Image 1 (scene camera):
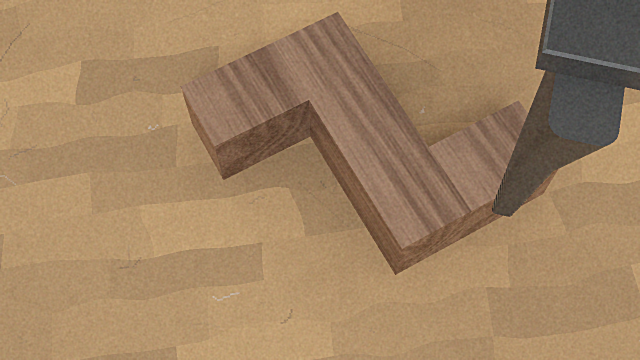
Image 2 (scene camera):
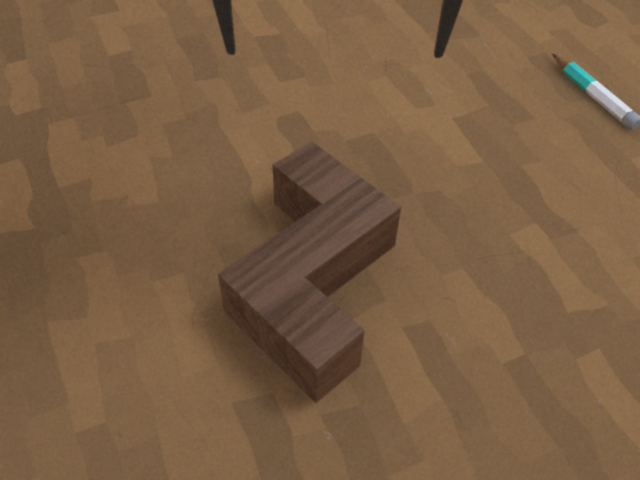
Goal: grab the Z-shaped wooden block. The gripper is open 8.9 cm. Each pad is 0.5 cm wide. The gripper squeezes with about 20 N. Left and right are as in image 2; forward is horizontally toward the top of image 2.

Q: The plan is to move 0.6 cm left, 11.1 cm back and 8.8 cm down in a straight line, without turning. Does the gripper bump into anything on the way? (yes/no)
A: no
